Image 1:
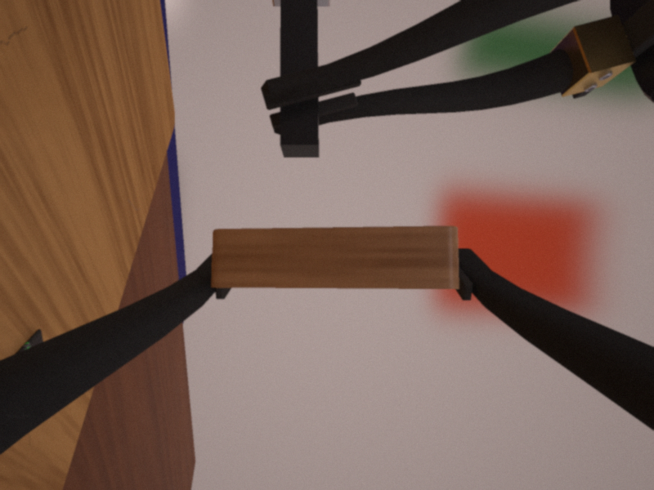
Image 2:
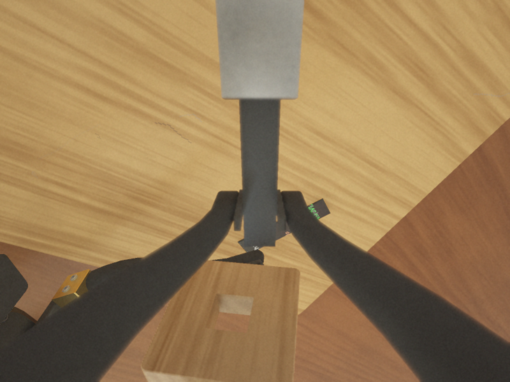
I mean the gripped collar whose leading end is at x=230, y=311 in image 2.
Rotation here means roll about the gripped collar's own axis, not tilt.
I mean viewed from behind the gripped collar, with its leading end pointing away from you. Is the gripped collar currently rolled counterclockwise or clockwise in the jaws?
counterclockwise
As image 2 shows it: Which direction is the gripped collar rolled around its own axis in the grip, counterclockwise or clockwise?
clockwise
